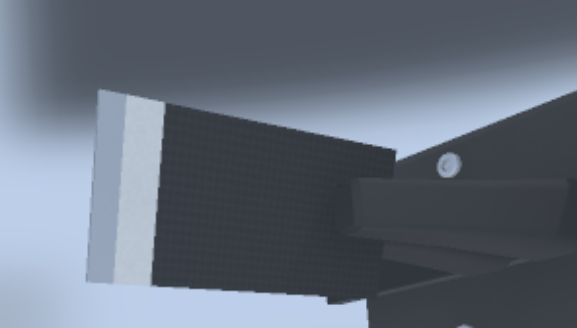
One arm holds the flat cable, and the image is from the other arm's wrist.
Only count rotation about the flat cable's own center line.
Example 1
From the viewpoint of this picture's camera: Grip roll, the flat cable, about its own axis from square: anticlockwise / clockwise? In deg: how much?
15° clockwise

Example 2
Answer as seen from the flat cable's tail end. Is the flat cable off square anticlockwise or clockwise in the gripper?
Anticlockwise

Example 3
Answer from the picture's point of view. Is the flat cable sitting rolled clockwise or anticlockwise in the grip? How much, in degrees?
15° clockwise
